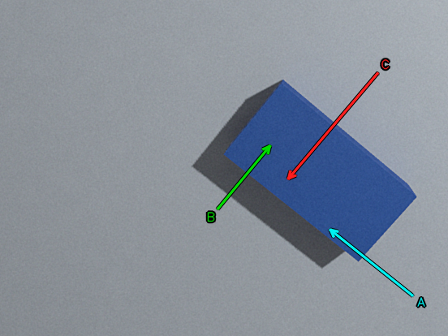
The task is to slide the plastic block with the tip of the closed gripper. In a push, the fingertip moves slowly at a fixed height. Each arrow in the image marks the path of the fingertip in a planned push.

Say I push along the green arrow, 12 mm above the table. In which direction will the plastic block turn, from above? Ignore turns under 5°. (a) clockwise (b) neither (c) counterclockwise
a
